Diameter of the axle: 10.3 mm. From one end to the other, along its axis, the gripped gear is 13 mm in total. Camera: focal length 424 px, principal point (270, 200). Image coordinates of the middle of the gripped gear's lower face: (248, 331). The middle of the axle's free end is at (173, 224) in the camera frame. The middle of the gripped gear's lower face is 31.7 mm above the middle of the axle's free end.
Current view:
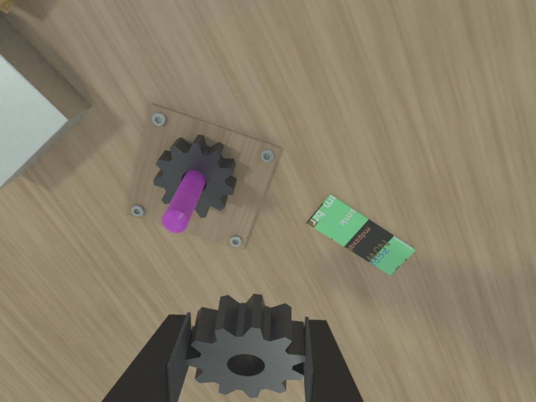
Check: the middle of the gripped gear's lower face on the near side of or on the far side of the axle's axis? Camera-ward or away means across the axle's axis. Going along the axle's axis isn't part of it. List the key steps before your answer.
Leading end at (248, 331), axle at (173, 224)
Gap along the axis ≈ 31.7 mm
Pushed straight on, it lands at (254, 276)
Its miss has a component of 30.2 px to the far side
Scale that way ≈ 2.09 px/mm
Offset = 30.2 / 2.09 = 14.4 mm
So: Far side

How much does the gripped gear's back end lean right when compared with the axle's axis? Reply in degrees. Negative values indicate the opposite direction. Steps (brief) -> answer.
Leading end at (248, 331)
10 mm back along its center line: (246, 357)
If it were straight, that would be at (246, 353)
The difference has a component of 1.4 px right
At about 3.06 px/mm, that's 1.4 / 3.06 = 0.5 mm
Its back end leans asin(0.5 / 10) = 3° that way, so its leading end points left
So: +3

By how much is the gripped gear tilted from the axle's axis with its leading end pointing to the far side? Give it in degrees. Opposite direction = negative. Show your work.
Leading end at (248, 331)
10 mm back along its center line: (246, 357)
If it were straight, that would be at (246, 353)
The difference has a component of 3.8 px to the far side
At about 2.3 px/mm, that's 3.8 / 2.3 = 1.7 mm
Its back end leans asin(1.7 / 10) = 10° that way, so its leading end points to the near side
So: -10

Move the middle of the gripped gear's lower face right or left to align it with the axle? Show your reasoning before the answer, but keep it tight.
Leading end at (248, 331), axle at (173, 224)
Gap along the axis ≈ 31.7 mm
Pushed straight on, it lands at (254, 276)
Its miss has a component of 91.5 px right
Scale that way ≈ 2.51 px/mm
Offset = 91.5 / 2.51 = 36.5 mm
So: Left

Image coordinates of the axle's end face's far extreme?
(172, 231)

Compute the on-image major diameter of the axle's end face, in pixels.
16 px

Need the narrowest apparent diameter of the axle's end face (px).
14 px

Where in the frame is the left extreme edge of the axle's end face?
(165, 222)

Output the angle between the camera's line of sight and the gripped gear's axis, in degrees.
53°

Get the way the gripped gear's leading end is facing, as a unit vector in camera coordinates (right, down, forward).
[0.03, -0.59, 0.81]
